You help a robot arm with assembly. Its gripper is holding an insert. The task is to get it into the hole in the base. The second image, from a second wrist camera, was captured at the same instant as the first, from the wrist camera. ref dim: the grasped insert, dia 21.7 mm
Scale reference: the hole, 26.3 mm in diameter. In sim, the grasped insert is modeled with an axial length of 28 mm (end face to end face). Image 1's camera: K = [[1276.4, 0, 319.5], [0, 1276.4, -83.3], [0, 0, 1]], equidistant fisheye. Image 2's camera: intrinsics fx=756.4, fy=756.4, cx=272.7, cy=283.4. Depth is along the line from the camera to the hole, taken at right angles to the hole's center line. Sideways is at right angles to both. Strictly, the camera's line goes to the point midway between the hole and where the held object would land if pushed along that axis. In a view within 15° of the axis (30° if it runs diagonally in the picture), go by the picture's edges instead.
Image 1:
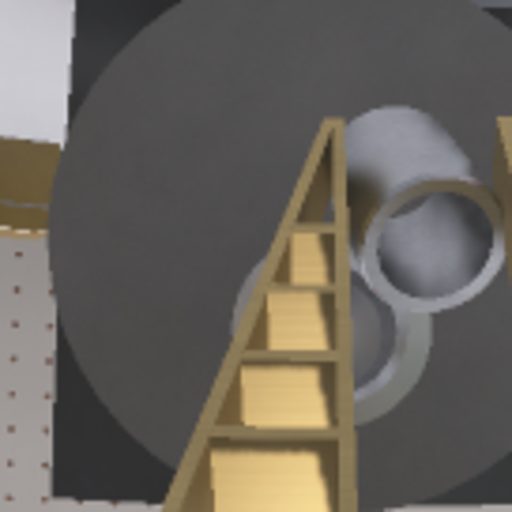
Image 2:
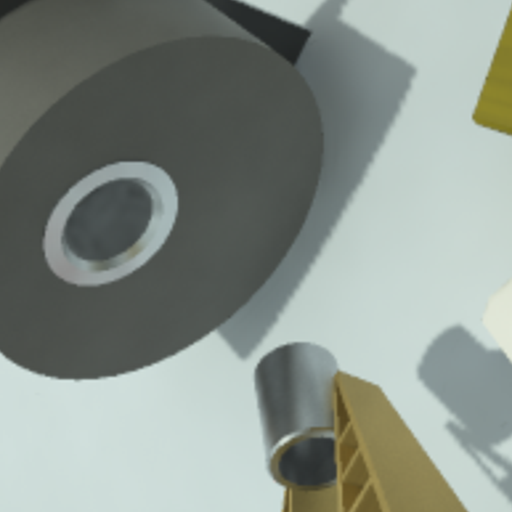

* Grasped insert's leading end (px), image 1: [390, 171]
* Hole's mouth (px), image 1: [332, 330]
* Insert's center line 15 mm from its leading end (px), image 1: [413, 208]
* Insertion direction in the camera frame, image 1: [-0.07, 0.35, 0.94]
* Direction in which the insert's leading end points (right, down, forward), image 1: [-0.17, -0.18, 0.97]
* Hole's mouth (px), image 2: [114, 226]
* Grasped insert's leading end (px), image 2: [296, 374]
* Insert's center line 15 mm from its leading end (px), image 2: [305, 418]
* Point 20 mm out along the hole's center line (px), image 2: [152, 269]
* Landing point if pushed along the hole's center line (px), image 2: [173, 243]
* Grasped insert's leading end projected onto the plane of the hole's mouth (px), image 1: [354, 215]
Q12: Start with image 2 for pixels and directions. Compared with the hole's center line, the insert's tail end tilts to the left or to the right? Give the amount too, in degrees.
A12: 22° left
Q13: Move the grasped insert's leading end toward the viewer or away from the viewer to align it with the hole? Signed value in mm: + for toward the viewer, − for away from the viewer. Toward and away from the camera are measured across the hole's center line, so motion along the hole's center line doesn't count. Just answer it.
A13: 22
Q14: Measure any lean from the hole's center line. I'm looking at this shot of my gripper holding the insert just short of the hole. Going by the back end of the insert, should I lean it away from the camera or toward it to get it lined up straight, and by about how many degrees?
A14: Away from the camera, 23°
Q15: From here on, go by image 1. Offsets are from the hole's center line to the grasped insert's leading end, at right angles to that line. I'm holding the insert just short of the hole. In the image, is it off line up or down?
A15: up
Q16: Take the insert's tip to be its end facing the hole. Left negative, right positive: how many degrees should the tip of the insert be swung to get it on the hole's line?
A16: 6°
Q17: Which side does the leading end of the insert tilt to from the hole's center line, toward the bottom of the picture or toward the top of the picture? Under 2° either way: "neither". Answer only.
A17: Up
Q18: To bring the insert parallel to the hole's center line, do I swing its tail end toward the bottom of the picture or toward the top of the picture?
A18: Up
